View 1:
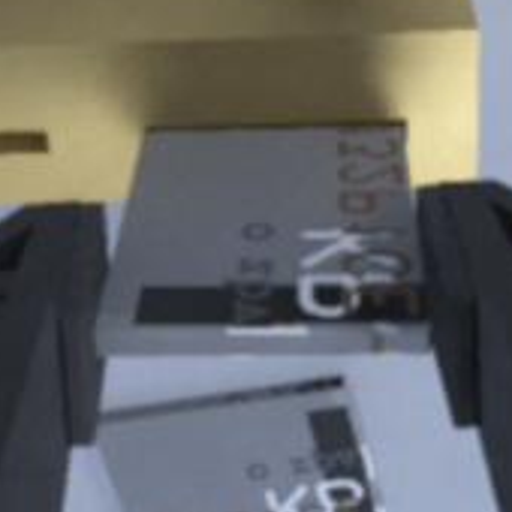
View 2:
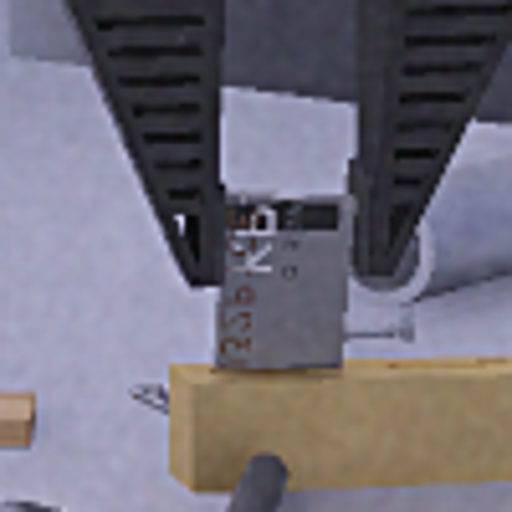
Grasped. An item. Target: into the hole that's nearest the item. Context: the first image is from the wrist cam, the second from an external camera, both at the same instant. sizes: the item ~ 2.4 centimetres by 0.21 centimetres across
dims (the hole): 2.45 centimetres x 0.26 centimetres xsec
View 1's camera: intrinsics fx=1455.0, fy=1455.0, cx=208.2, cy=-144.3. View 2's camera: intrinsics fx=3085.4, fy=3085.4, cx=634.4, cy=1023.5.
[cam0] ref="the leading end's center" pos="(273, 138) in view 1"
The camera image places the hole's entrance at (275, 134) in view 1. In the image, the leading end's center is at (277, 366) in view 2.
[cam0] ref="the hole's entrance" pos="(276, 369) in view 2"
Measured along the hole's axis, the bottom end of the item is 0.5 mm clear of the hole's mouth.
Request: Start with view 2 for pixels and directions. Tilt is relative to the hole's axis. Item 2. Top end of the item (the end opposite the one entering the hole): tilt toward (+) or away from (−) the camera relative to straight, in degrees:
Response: 9°
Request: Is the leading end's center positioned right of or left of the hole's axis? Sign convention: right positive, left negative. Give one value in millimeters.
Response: 0.2
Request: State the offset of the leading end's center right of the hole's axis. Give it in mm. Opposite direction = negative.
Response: 0.2
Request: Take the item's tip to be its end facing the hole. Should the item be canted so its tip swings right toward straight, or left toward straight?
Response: Right
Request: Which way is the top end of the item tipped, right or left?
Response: It's tipped right.
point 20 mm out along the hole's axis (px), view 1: (275, 284)
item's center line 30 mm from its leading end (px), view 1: (261, 328)
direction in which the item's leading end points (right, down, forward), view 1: [0.07, -0.27, 0.96]
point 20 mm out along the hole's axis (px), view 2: (277, 258)
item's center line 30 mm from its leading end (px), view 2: (288, 205)
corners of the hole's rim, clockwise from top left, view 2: (209, 369), (338, 366), (342, 368), (213, 372)
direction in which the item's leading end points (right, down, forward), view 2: [-0.13, 0.85, 0.52]
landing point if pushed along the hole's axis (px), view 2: (277, 369)
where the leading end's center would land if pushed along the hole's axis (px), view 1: (273, 135)
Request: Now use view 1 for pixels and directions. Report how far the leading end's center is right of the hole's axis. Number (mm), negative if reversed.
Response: -0.2
